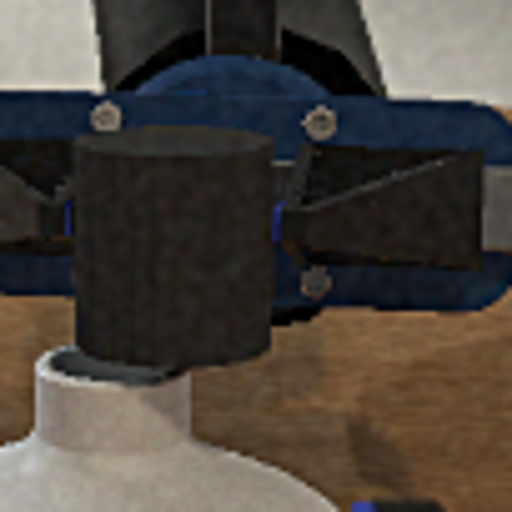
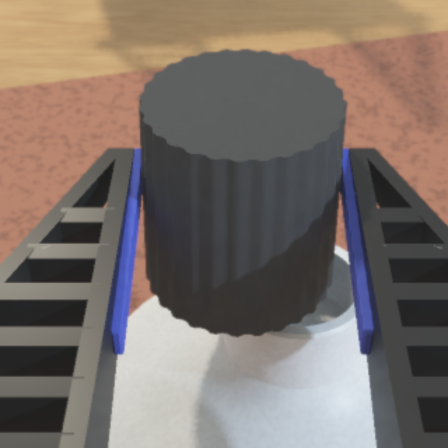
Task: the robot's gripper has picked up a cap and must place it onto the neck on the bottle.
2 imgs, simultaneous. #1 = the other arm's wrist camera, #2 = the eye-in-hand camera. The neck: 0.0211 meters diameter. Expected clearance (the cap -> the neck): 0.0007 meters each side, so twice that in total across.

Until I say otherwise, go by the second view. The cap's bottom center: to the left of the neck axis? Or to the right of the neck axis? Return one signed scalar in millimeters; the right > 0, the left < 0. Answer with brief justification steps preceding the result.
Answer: Bottom at (239,265), neck at (297,281)
Gap along the axis ≈ 3.0 mm
Pushed straight on, it lands at (239,281)
Its miss has a component of 57.5 px to the left
Scale that way ≈ 7.04 px/mm
Offset = 57.5 / 7.04 = 8.2 mm
Final answer: -8.2
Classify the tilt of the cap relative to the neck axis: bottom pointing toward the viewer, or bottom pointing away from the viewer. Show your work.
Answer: If it were straight, the cap would be seen about 49° from end-on
It's seen about 47° from end-on
Its back end leans 49 - 47 = 2° toward the viewer, so its bottom points away from the viewer
Final answer: Away
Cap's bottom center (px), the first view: (172,344)
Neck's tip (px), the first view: (112,362)
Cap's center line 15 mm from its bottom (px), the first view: (172,234)
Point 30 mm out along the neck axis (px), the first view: (113,144)
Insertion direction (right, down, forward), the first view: [0.01, 0.98, 0.22]
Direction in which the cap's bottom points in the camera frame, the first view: [0.02, 0.98, 0.18]
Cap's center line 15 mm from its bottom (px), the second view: (241,179)
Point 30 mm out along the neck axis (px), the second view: (303,99)
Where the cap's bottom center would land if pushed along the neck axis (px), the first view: (172,365)
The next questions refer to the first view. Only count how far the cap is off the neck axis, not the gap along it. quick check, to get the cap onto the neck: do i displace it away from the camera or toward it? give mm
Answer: away from the camera, 0.9 mm
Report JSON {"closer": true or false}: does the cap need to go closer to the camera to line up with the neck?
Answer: {"closer": false}
